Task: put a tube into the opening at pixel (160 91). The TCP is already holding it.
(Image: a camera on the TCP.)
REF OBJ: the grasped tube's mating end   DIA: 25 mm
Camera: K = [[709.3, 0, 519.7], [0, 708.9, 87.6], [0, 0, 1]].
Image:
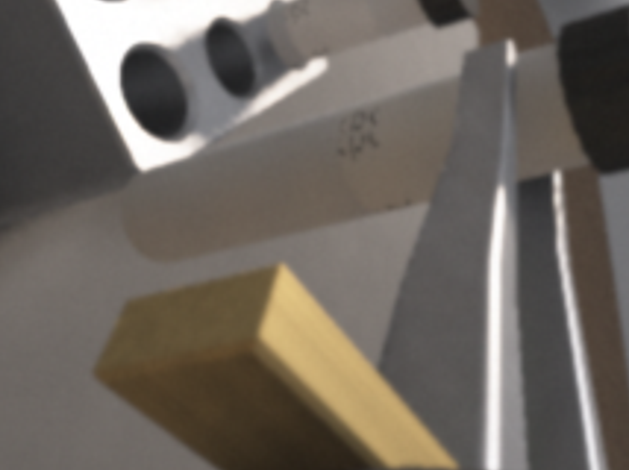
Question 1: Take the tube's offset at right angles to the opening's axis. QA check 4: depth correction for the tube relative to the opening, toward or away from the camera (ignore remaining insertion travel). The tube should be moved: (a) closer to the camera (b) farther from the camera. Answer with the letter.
b
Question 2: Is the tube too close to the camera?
Yes.
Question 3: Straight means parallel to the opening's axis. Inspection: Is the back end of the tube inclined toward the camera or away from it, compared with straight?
The back end is inclined 8° toward the camera.
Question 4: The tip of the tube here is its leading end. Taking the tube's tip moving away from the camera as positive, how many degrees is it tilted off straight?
8°
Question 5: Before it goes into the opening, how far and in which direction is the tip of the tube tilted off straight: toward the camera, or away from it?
8° away from the camera
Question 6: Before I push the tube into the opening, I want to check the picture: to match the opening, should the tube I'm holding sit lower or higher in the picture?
higher
